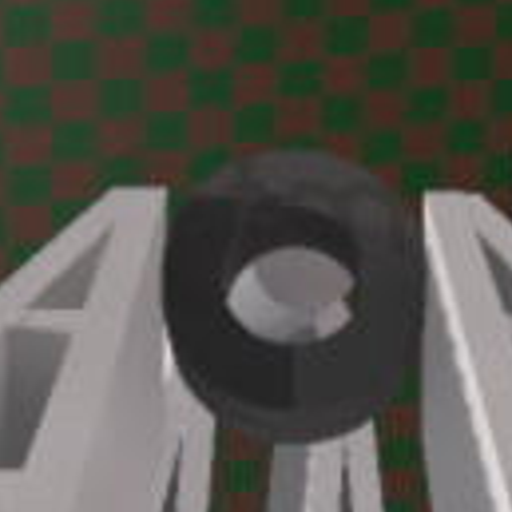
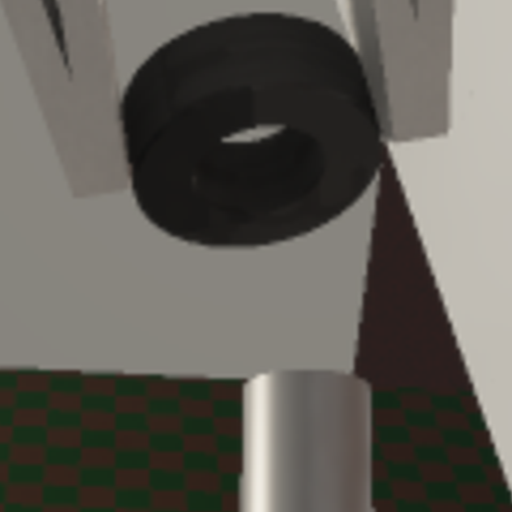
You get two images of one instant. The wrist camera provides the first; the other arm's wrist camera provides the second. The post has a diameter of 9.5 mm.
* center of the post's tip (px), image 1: (305, 252)
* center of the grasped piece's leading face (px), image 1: (294, 313)
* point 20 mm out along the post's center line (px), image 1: (355, 204)
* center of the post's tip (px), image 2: (306, 389)
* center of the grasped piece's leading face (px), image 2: (260, 171)
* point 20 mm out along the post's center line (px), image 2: (306, 144)
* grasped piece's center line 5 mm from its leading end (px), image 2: (248, 121)
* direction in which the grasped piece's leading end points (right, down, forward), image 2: [0.19, 0.71, -0.68]
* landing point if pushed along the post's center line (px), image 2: (257, 358)
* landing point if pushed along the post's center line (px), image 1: (262, 339)
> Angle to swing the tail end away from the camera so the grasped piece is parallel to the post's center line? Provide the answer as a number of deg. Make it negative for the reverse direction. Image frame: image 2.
-15
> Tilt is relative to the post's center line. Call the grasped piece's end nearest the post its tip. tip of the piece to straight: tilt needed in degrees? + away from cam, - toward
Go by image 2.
+15°
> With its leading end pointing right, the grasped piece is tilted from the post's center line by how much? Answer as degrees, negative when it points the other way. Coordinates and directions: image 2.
11
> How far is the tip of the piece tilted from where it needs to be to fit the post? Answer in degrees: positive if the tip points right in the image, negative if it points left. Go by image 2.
+11°
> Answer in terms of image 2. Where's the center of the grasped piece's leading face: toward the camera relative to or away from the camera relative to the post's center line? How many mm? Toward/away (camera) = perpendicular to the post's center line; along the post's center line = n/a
toward, 7.0 mm
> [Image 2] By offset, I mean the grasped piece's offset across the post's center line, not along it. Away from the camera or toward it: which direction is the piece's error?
Toward the camera.
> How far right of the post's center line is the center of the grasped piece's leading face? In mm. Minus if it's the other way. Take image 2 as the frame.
-3.6
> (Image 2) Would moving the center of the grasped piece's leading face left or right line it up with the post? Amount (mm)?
right, 3.6 mm
